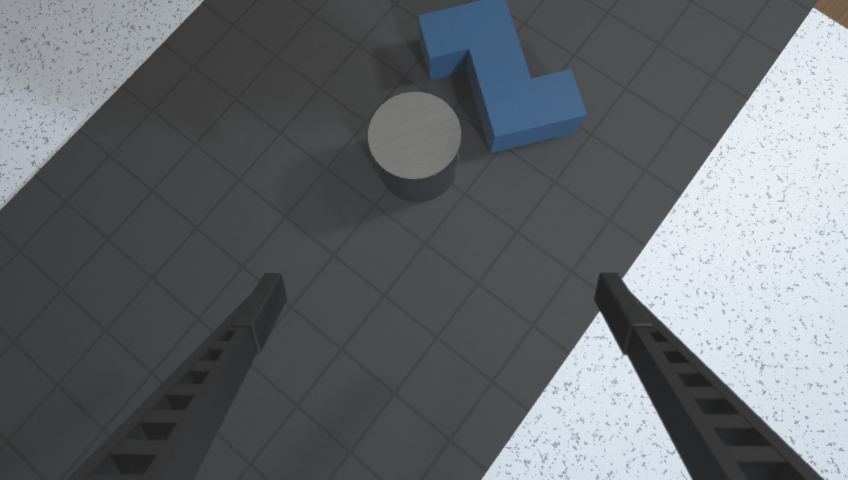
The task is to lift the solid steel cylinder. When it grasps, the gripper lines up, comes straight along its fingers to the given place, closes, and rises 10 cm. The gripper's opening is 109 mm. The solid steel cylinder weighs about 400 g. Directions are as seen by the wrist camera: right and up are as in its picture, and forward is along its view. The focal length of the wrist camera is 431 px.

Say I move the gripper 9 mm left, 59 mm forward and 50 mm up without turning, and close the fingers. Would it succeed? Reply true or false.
true

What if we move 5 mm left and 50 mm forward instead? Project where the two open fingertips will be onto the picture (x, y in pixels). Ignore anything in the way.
[308, 275] and [542, 274]

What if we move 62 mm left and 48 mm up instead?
[109, 151] and [416, 147]

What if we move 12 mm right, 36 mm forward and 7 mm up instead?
[338, 261] and [589, 260]

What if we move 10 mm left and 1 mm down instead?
[257, 288] and [567, 287]
